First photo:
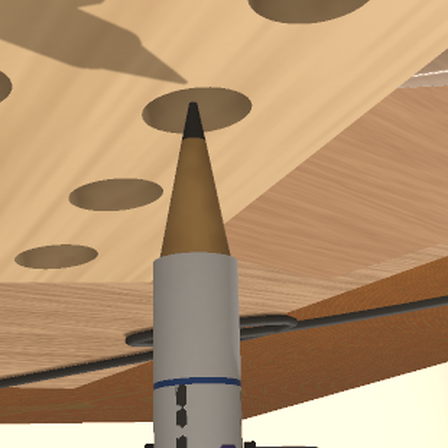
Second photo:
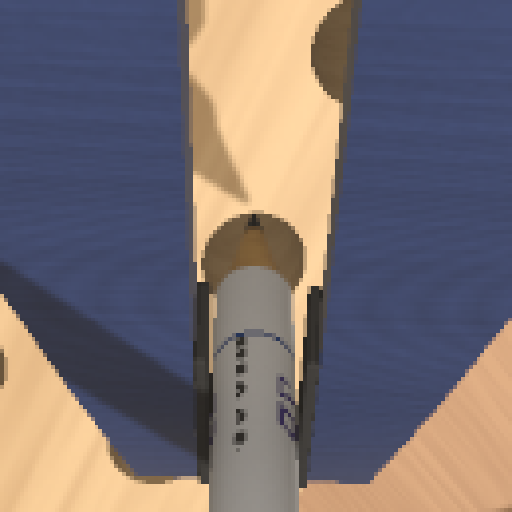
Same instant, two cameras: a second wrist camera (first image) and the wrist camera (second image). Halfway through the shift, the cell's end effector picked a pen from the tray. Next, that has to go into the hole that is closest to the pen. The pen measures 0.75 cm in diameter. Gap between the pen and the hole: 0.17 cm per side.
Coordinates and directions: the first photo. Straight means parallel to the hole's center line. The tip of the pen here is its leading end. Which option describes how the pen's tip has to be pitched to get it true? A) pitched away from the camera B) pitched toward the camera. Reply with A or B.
A
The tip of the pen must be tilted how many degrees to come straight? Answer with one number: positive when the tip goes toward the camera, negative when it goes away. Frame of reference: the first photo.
-2.2°
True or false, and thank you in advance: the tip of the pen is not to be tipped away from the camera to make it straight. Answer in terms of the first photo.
False
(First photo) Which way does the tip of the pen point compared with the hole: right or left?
Right
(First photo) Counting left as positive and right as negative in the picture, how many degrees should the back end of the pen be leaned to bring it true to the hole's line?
-5.5°
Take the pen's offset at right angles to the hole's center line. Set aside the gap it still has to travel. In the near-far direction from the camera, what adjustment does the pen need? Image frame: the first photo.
Move it farther from the camera.
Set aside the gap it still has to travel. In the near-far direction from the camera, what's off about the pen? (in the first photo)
It's too near the camera.
